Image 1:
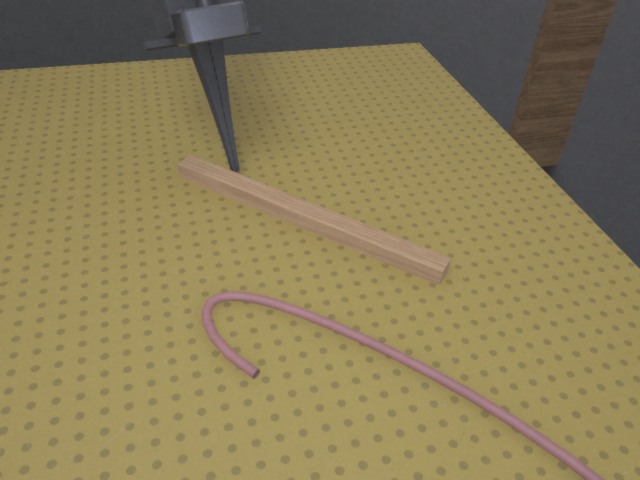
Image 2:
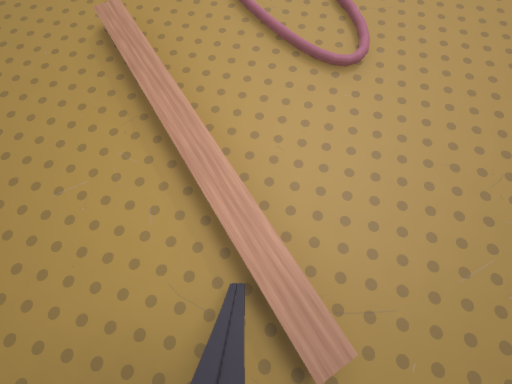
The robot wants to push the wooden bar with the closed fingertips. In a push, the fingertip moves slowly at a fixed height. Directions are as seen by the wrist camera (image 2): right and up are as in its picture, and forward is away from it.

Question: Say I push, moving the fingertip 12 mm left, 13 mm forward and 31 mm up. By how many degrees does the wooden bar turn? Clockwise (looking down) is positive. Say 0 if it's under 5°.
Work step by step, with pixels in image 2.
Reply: The push goes from [237, 289] to [213, 210].
In image 2, it goes mostly up.
The center of mass is at [189, 136].
The push's line passes through the center of mass.
Pushing up, through the center of mass, slides it with almost no turn.
Answer: 0
